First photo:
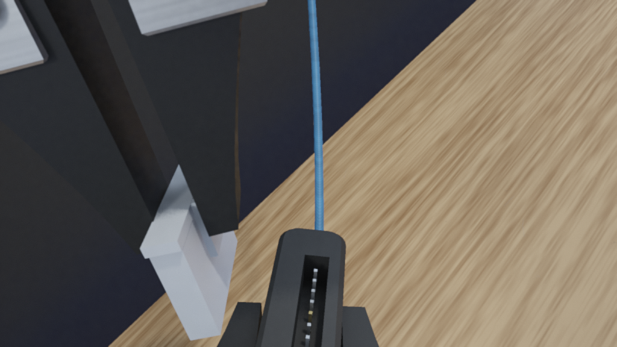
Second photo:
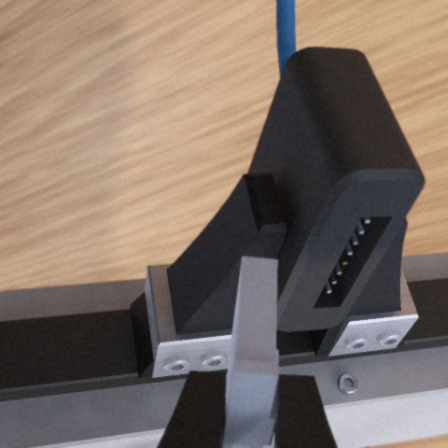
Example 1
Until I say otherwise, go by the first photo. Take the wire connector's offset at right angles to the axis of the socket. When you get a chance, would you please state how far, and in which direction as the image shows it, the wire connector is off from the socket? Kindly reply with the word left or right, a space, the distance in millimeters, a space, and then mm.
left 19.2 mm
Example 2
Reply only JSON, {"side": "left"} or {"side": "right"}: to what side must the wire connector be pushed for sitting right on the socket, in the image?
{"side": "right"}
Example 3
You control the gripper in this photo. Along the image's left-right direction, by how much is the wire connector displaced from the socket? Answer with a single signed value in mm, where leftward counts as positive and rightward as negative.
+19.2 mm
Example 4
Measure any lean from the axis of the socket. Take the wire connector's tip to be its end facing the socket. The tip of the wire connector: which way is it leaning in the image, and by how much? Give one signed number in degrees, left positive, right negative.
-15°
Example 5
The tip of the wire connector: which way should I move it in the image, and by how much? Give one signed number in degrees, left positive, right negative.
15°
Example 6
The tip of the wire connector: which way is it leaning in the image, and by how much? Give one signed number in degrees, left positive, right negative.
-15°
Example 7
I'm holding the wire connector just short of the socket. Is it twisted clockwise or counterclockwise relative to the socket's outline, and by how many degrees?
Counterclockwise, 8 degrees.
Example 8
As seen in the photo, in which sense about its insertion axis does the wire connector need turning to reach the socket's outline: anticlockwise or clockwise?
clockwise
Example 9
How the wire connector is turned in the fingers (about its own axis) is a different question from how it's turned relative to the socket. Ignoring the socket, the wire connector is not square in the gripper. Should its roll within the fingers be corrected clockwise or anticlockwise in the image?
Anticlockwise
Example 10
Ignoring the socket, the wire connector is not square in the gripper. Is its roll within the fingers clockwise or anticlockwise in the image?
Clockwise
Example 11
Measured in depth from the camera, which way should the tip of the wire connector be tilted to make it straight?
Away from the camera
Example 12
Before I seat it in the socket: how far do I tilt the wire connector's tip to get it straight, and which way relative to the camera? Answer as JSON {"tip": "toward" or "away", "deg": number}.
{"tip": "away", "deg": 8}
